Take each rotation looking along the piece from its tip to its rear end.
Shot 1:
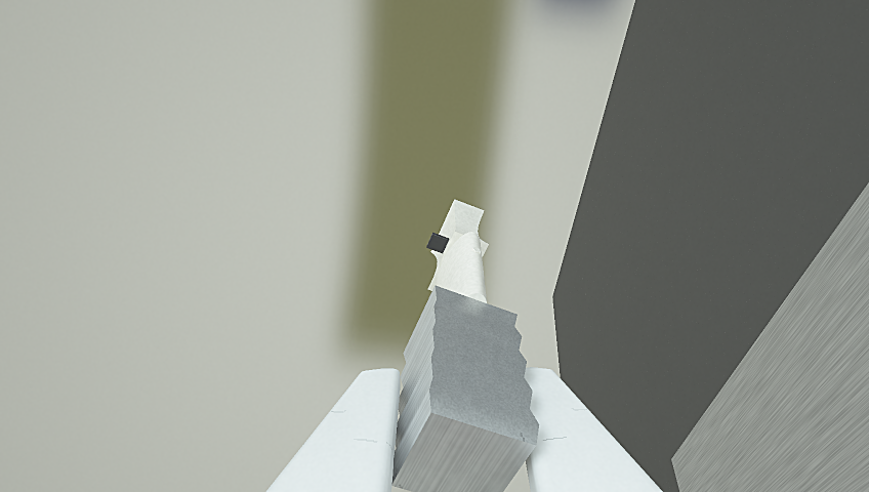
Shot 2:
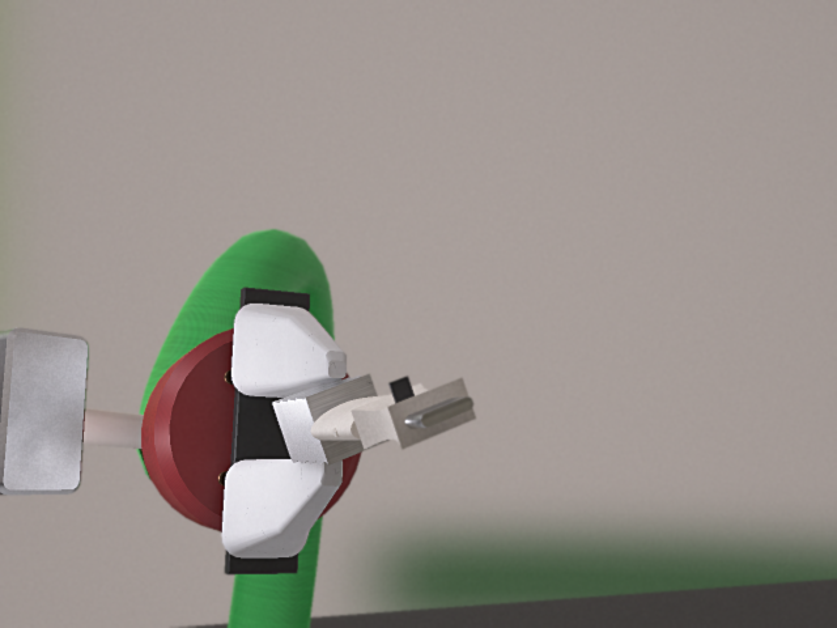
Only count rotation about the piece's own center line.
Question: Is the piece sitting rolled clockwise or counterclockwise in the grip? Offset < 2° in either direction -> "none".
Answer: Counterclockwise
